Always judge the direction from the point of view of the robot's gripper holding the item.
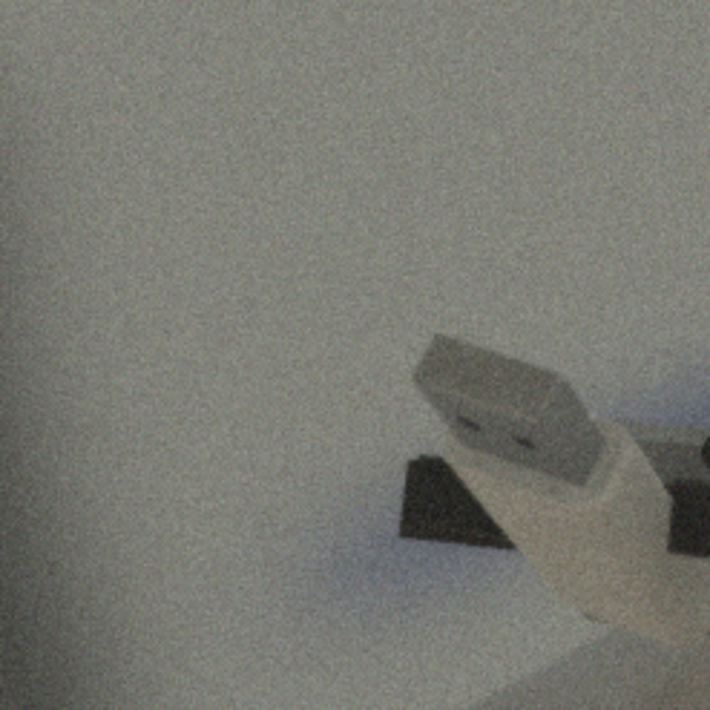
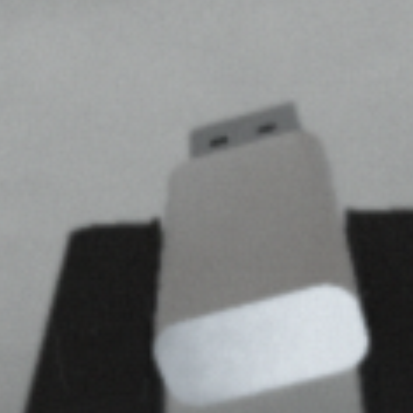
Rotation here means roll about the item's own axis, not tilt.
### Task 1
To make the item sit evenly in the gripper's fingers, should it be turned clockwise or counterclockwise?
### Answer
Clockwise
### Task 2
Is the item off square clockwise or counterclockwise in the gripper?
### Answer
Counterclockwise
